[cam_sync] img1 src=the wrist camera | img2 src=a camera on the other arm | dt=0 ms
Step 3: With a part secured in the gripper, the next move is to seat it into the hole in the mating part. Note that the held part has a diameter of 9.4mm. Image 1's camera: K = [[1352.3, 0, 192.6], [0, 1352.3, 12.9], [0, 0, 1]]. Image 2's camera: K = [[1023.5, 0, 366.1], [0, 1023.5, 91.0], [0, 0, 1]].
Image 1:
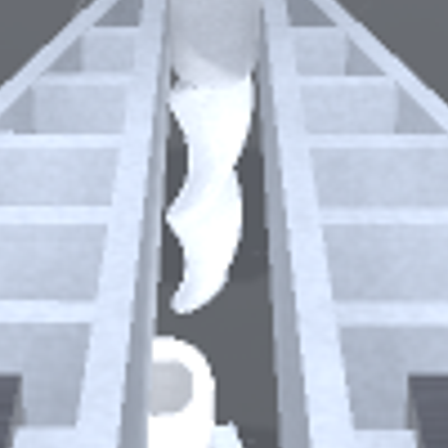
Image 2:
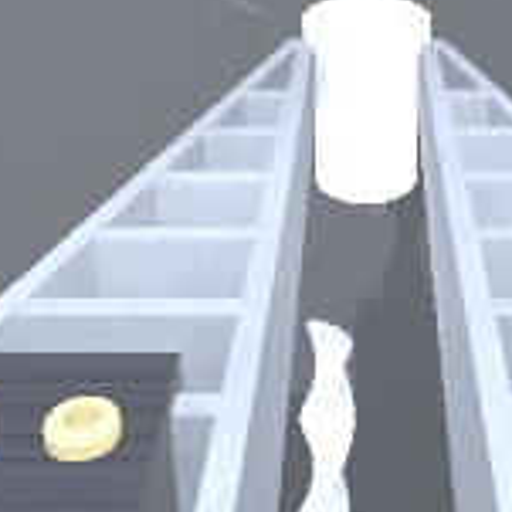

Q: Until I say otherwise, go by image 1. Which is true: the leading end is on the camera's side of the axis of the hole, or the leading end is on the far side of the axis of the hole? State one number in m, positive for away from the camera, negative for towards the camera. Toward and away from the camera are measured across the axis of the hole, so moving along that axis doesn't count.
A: -0.001
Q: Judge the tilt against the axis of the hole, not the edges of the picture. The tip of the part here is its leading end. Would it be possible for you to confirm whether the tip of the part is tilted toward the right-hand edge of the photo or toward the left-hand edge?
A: It is tilted toward the left-hand edge.
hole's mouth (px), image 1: (162,382)
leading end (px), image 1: (199,288)
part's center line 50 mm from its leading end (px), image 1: (212,51)
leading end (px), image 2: (329,334)
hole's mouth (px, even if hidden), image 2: (366,178)
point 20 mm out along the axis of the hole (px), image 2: (365,285)
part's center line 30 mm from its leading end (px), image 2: (325,469)
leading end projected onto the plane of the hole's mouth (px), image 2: (327,181)
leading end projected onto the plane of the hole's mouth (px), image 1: (201,386)
